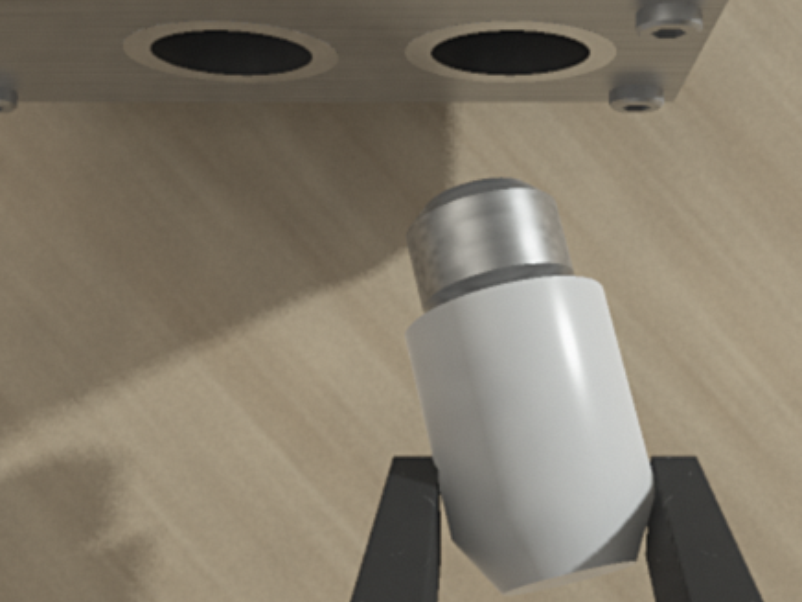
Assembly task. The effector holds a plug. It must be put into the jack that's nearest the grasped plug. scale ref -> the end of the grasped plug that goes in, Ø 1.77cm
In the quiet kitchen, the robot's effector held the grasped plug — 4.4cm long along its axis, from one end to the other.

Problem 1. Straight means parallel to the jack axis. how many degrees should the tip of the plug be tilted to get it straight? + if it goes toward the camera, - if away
+11°
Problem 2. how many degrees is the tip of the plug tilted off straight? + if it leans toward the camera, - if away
-11°
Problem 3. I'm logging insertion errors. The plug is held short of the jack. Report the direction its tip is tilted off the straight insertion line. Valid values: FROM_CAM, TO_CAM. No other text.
FROM_CAM
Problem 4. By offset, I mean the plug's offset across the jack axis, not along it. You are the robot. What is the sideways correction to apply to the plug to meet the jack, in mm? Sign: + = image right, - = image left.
+4.0 mm
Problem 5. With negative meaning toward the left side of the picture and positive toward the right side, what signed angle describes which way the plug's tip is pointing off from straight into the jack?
-13°
